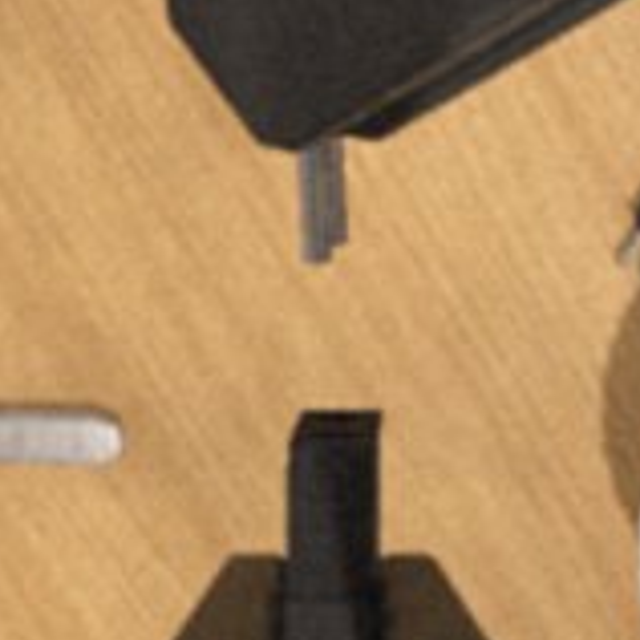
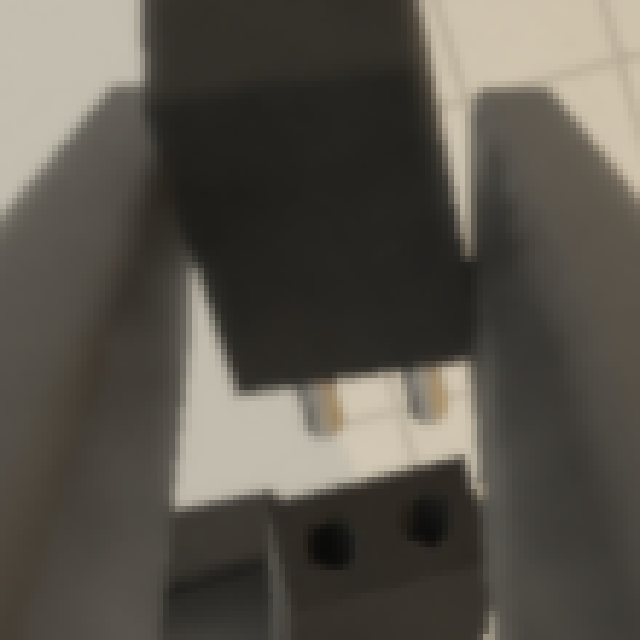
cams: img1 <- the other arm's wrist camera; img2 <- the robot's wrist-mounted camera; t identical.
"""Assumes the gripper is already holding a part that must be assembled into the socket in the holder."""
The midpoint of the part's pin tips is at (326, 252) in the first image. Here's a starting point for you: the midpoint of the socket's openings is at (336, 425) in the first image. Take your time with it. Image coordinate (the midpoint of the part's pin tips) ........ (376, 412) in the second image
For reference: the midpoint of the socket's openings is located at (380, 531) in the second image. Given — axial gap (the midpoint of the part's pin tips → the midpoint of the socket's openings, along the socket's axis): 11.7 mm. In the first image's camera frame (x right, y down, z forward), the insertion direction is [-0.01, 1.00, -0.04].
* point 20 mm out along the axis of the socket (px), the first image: (339, 128)
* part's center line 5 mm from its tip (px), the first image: (321, 179)
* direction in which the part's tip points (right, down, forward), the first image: [0.06, 0.99, 0.09]
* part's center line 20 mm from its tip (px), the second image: (319, 184)
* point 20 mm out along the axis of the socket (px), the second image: (389, 342)
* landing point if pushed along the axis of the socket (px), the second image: (372, 517)
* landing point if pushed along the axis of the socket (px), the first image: (325, 426)

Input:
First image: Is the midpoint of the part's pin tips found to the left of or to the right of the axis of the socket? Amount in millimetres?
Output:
0.8 mm left

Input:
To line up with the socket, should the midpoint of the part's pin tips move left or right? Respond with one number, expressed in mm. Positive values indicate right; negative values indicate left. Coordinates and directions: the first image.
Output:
0.8

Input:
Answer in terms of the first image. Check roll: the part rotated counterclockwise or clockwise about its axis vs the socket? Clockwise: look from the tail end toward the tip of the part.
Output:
clockwise

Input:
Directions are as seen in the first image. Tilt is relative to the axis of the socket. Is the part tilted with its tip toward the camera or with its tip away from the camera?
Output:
It's tilted 7° with its tip away from the camera.

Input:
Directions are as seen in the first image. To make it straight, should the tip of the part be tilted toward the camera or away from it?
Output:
The tip should be tilted 7° toward the camera.

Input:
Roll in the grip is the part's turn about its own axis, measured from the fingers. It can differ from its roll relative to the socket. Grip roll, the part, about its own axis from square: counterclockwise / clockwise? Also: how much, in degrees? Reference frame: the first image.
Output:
5 deg counterclockwise

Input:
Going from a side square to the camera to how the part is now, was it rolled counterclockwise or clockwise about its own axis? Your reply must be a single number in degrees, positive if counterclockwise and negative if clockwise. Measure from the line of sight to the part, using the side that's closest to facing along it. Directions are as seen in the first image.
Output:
-14

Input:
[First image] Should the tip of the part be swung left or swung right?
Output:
It should be swung left.
